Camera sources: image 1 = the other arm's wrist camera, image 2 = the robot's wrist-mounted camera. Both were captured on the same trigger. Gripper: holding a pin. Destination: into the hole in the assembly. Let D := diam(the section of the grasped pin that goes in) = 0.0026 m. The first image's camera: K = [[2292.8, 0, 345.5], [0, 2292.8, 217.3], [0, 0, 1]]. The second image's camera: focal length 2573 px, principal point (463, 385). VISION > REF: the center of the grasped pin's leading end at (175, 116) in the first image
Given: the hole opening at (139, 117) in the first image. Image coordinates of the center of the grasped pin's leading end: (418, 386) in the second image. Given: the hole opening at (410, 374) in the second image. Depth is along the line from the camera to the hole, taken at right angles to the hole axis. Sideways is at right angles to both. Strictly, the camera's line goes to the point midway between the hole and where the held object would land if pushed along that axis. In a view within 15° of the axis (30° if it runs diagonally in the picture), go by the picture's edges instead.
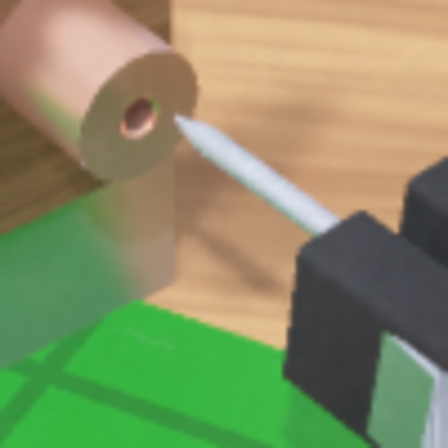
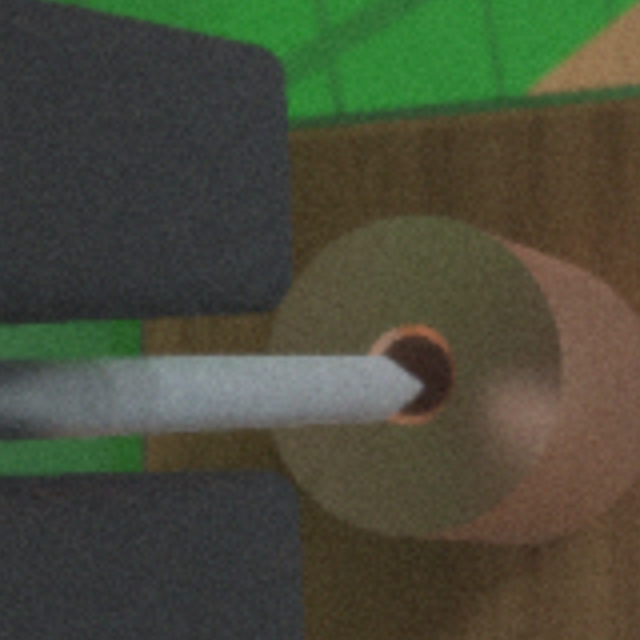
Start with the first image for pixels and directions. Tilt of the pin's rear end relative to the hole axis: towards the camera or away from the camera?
Away

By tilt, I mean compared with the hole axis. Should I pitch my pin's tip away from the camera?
Yes.

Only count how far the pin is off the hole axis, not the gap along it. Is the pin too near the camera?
Yes

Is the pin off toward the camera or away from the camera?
toward the camera

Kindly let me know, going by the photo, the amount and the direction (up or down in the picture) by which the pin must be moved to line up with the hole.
Down, 2.0 mm
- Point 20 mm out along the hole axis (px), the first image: (279, 226)
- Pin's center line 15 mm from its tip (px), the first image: (292, 202)
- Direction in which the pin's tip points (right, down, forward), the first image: [-0.72, -0.52, 0.47]
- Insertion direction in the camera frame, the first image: [-0.66, -0.50, 0.57]
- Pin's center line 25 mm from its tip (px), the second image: (75, 397)
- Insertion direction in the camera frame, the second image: [0.35, 0.08, 0.93]
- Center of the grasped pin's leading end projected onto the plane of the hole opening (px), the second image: (454, 394)
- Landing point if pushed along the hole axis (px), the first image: (147, 95)

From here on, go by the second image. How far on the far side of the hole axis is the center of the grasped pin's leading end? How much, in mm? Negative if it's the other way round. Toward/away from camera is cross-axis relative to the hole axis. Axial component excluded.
-2.2
